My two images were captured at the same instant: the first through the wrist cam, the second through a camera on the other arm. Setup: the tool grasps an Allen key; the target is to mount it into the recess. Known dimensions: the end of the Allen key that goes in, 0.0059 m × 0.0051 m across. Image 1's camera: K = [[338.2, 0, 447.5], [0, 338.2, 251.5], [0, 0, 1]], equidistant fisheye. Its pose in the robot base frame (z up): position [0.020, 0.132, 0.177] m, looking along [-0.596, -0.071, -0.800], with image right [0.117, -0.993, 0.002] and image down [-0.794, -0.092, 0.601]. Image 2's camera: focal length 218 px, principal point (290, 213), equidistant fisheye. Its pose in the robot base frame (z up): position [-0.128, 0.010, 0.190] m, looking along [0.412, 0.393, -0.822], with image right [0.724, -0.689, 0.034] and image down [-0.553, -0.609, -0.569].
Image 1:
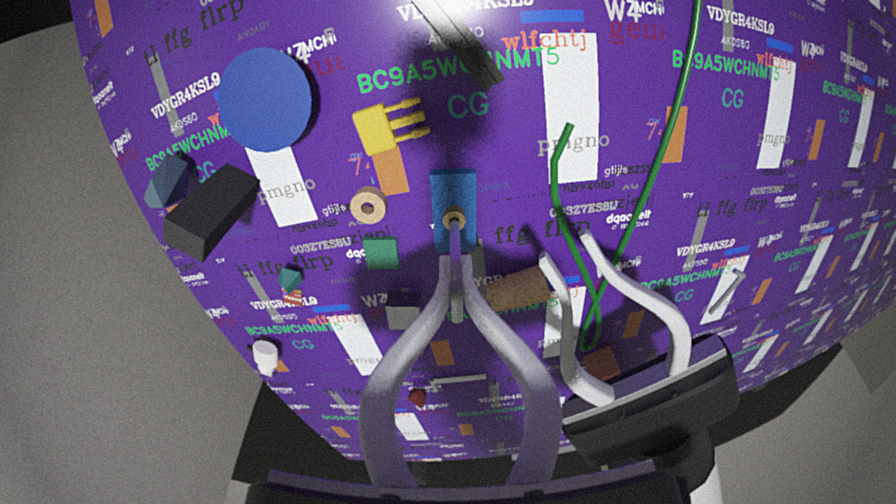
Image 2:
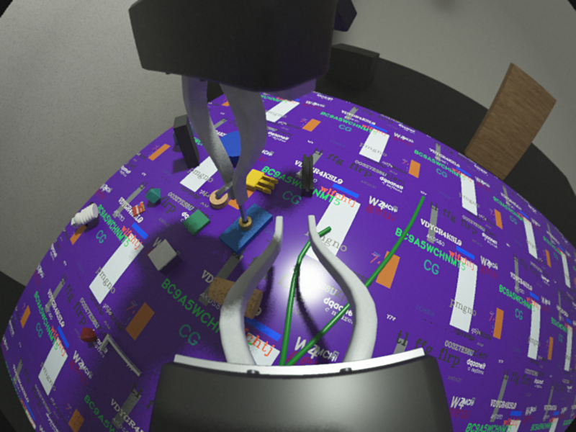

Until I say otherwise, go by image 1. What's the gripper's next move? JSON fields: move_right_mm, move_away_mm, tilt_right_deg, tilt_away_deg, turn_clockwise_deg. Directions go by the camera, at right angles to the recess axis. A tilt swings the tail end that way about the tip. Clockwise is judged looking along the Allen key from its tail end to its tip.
{"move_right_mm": 0.0, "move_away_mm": 0.0, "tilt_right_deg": 0, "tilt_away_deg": 0, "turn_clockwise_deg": 0}
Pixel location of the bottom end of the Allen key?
(454, 224)
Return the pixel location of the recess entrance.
(454, 221)
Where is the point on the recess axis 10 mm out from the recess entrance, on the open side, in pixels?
(454, 231)
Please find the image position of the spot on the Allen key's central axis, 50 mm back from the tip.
(456, 286)
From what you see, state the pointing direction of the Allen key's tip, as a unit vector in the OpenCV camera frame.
[0.00, -0.60, 0.80]
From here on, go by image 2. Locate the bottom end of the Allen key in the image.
(244, 219)
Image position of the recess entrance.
(245, 220)
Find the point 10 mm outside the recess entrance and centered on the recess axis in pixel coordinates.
(243, 214)
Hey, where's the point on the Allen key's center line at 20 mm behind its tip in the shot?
(241, 206)
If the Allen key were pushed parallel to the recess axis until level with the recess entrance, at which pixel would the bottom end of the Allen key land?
(245, 220)
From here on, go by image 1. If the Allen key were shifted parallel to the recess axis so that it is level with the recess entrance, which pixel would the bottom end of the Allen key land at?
(454, 221)
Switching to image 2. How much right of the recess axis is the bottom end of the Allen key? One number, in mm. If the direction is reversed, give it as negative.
0.0
